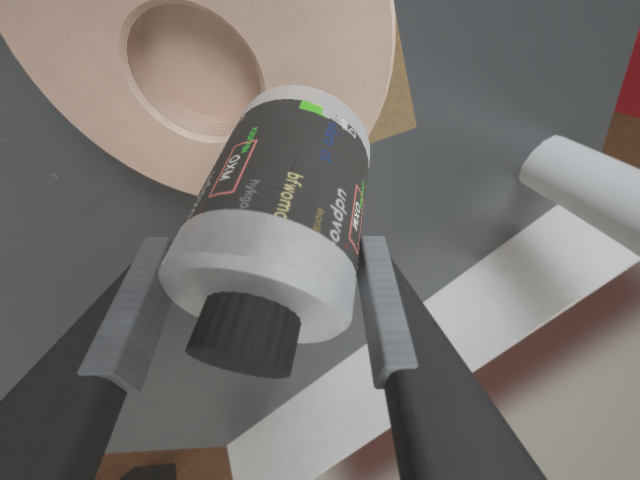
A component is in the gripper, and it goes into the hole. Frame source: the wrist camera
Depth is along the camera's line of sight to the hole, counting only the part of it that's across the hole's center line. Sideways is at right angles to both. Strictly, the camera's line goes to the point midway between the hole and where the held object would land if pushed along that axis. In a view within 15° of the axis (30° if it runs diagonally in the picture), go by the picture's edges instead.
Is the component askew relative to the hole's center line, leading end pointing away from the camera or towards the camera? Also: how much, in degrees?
towards, 4°

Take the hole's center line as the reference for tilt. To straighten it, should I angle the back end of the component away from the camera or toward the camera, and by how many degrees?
Toward the camera, 4 degrees

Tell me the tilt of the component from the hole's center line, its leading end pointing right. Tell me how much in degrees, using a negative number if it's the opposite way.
+8

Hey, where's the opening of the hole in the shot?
(196, 84)

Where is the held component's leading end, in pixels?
(304, 148)

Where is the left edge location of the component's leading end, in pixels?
(247, 121)

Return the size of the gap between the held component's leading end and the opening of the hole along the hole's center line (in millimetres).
24.8 mm

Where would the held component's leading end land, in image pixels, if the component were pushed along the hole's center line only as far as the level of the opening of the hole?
(306, 109)

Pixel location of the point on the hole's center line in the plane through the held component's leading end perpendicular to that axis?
(178, 122)
